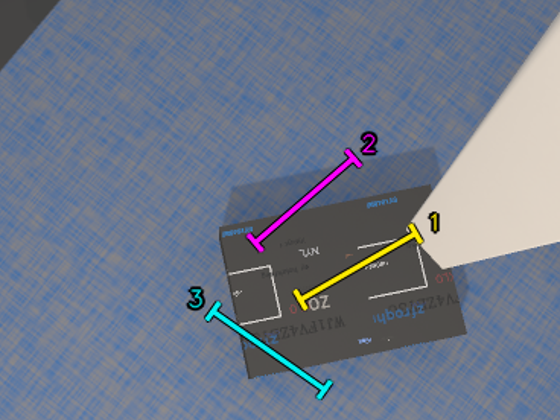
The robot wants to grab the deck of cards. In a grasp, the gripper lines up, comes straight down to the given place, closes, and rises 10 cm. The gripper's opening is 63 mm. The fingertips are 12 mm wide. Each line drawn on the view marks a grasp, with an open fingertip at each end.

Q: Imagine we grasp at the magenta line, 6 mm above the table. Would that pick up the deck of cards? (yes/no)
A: no
